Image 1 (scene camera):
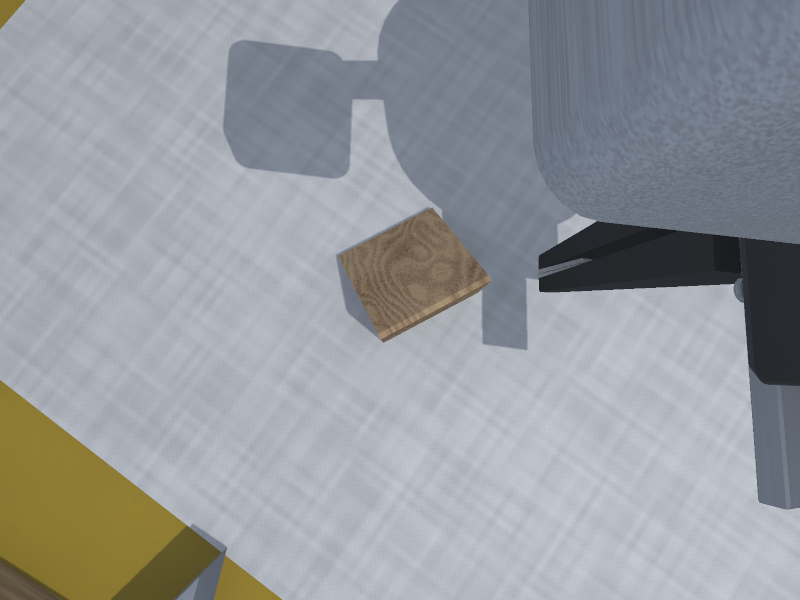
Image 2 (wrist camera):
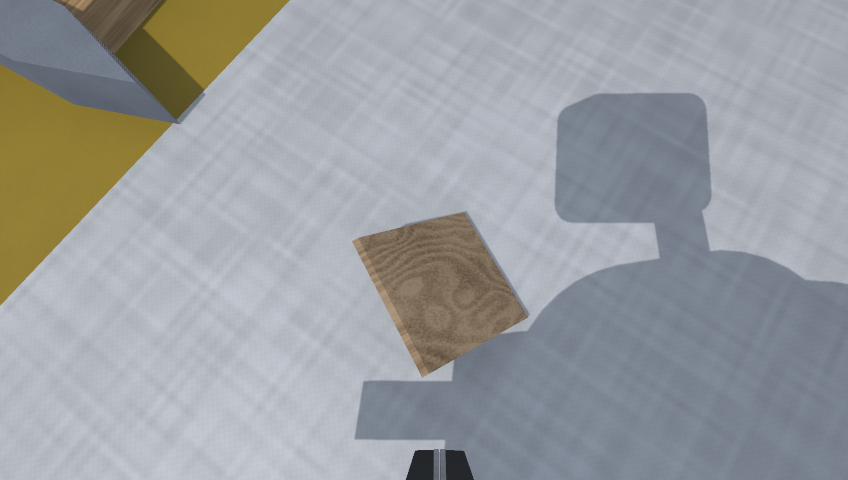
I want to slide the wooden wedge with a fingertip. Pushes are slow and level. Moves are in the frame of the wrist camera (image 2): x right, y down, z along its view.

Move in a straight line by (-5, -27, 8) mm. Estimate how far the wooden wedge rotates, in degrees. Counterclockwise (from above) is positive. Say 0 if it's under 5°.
-6

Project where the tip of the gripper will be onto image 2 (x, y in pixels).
(420, 351)

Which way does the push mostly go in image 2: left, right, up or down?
up

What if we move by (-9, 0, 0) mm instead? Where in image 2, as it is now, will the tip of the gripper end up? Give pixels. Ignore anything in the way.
(404, 456)

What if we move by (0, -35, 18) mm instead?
(437, 316)
